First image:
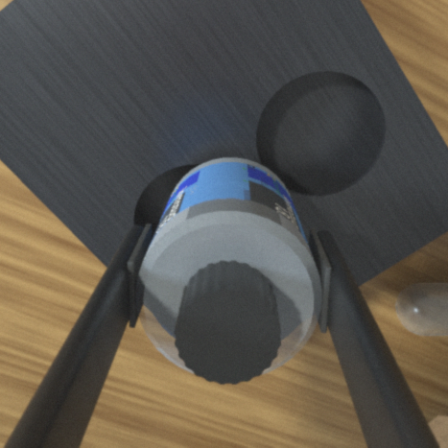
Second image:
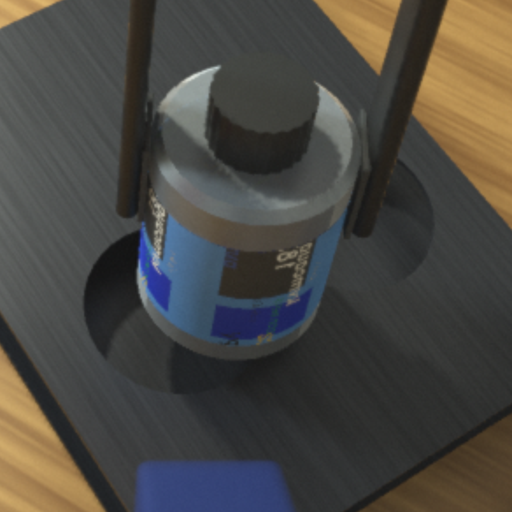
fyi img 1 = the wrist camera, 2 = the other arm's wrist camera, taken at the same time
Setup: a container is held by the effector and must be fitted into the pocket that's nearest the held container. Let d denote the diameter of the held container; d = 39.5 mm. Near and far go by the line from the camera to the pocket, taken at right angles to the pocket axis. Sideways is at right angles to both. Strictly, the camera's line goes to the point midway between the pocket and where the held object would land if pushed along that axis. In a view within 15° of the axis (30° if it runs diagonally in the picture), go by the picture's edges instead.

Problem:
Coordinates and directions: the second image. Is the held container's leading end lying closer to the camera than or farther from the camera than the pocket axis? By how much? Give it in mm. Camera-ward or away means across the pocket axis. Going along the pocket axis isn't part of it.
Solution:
farther, 7.0 mm
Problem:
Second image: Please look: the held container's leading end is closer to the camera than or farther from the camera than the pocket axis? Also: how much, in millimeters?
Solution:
farther, 7.0 mm
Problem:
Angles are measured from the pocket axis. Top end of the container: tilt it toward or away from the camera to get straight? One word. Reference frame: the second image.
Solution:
toward
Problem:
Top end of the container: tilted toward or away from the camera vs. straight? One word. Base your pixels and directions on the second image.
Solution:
away
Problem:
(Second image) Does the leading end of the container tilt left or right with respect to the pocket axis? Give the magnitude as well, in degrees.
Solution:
right, 6.0°
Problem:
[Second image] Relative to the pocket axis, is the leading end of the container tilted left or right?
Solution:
right
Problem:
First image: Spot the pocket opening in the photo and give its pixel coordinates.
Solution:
(196, 222)
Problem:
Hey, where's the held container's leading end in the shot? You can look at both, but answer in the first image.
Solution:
(230, 217)
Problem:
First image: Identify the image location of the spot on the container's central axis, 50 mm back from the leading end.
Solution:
(228, 299)
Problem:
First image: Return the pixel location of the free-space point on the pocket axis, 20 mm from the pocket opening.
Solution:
(196, 255)
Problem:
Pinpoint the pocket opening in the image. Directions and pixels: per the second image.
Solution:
(175, 306)
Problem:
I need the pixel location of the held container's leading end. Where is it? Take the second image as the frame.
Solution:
(227, 285)
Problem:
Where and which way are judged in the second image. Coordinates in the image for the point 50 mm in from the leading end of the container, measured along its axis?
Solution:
(255, 139)
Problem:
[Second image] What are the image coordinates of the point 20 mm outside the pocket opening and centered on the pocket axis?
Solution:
(189, 265)
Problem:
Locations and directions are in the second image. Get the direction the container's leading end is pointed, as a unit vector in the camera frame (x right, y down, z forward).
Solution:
[0.01, 0.62, 0.79]
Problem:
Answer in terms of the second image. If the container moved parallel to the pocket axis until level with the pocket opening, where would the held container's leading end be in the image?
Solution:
(223, 295)
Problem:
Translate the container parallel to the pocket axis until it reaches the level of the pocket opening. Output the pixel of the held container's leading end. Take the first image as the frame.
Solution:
(229, 210)
